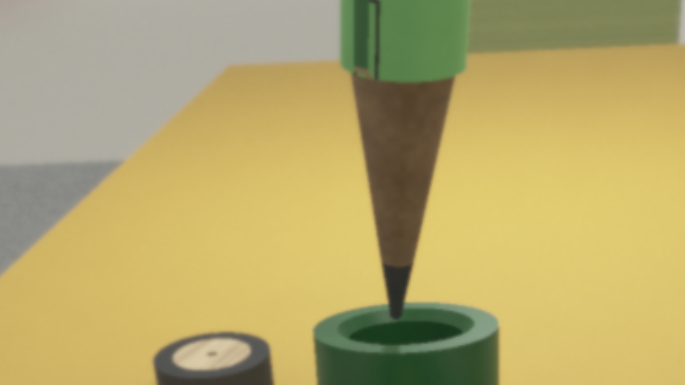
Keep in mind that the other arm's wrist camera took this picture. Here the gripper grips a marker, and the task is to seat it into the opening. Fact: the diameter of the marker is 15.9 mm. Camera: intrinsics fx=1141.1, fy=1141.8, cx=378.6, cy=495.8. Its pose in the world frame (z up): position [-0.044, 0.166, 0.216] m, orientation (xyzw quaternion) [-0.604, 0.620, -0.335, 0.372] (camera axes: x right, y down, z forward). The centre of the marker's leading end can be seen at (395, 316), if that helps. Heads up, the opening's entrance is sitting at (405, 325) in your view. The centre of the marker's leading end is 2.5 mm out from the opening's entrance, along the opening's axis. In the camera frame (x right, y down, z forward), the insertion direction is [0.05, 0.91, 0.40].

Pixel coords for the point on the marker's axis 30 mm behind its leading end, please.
(402, 102)
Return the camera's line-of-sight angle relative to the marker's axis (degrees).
64°
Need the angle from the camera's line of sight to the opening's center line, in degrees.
75°
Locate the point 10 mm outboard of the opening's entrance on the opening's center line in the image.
(402, 257)
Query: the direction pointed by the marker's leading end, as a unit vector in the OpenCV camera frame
[-0.02, 0.82, 0.58]
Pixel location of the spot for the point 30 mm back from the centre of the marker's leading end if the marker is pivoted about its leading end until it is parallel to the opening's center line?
(385, 94)
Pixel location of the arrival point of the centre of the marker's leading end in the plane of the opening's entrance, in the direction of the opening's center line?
(396, 333)
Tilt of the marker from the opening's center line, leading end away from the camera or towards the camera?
away
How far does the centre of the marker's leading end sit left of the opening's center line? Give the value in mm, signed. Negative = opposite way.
1
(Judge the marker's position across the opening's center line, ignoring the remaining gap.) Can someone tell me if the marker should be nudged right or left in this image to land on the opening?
It should be nudged right.
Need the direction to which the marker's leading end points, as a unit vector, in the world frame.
[0.09, 0.08, -0.99]
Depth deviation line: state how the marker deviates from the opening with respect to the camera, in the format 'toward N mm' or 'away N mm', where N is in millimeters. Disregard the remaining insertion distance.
toward 4 mm
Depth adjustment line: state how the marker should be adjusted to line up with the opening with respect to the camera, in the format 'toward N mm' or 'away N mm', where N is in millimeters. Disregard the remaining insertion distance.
away 4 mm
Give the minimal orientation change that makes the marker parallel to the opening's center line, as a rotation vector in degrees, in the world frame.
[-4, 11, 0]
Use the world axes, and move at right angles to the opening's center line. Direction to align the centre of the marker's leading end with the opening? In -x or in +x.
+x
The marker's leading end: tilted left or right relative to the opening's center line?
left
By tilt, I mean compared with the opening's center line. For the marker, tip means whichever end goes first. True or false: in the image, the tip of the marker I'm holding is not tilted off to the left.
False
